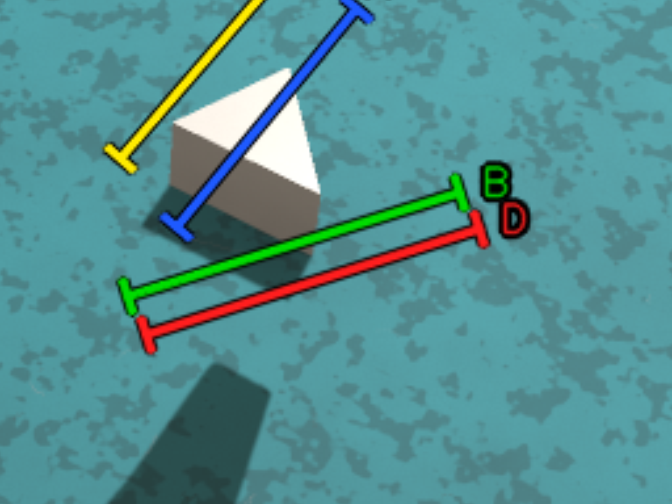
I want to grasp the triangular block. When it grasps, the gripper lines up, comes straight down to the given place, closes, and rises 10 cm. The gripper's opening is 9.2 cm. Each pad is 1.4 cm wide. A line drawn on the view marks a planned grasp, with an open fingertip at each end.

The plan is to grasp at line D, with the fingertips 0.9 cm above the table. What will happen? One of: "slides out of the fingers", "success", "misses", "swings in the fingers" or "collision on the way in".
misses
